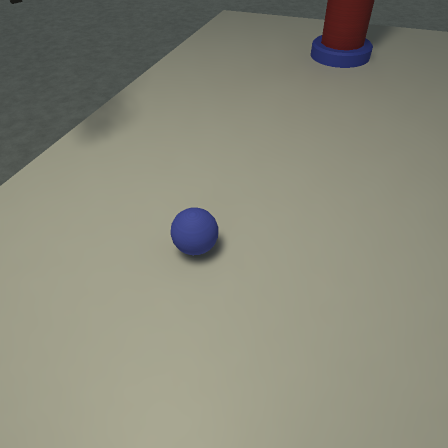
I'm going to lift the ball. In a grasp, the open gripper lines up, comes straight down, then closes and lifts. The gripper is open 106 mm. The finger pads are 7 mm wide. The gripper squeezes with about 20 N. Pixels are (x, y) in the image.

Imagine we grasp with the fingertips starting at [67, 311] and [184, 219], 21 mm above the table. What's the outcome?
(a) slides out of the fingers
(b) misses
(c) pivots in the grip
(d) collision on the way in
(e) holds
d
